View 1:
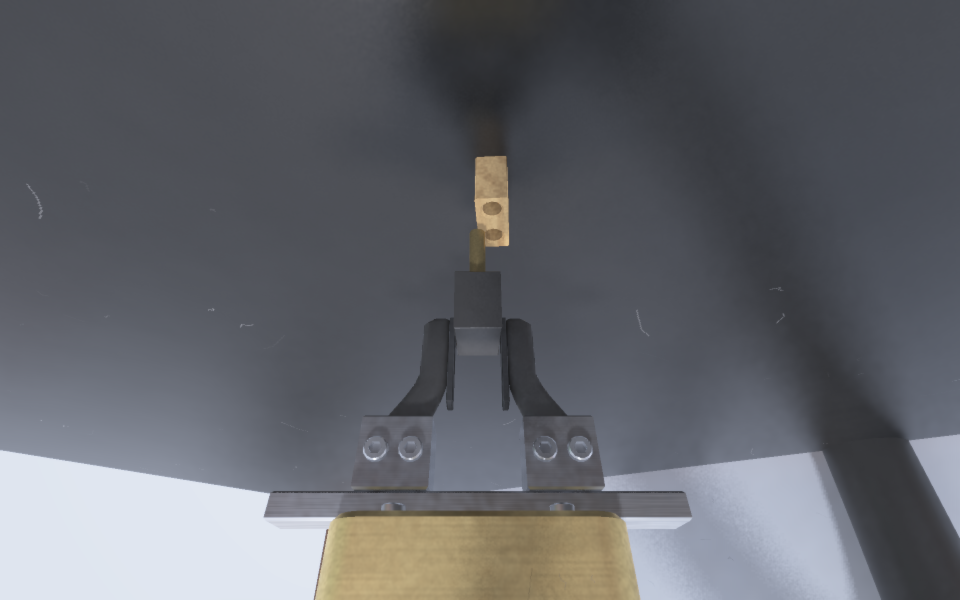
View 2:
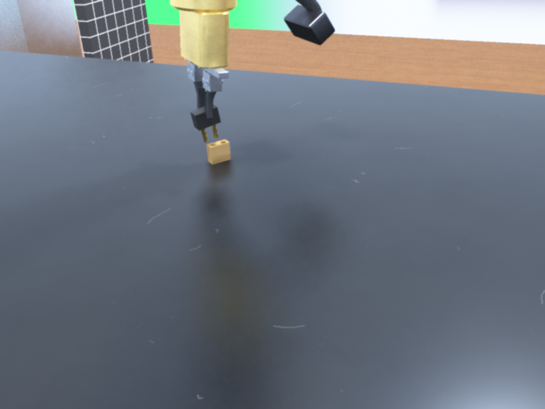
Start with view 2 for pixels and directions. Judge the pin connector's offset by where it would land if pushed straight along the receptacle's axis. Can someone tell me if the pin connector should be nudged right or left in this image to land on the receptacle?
It should be nudged right.
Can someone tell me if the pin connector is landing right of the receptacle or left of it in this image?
It's landing left of it.
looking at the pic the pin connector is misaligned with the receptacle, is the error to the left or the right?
to the left
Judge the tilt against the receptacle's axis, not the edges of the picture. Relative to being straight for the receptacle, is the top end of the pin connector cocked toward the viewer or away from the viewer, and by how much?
Toward the viewer, 4°
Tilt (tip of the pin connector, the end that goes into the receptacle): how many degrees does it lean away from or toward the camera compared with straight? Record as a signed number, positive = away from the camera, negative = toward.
4°
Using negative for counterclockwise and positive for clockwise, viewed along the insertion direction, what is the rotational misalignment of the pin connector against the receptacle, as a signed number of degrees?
+4°
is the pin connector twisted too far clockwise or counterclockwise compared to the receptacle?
clockwise
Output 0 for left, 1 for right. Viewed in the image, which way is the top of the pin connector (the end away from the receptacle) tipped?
0
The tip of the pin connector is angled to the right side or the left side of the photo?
It is angled to the right side.
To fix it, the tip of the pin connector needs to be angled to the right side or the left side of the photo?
It needs to be angled to the left side.
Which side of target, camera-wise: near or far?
Far.
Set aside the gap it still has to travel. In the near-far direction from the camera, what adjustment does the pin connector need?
Move it nearer the camera.
